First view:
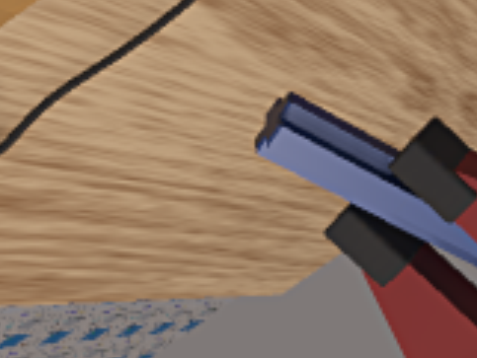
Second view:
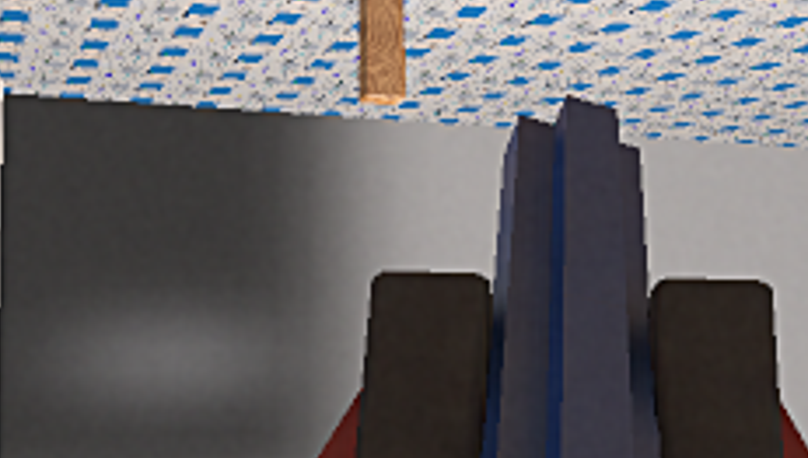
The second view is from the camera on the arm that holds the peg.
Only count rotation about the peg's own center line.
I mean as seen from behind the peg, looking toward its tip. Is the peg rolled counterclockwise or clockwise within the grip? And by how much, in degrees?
clockwise, 17°

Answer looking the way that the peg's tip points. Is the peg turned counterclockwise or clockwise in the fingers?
clockwise

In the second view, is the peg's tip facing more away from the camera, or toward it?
away

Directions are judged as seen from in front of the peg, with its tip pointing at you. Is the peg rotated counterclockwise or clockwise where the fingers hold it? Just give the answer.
counterclockwise
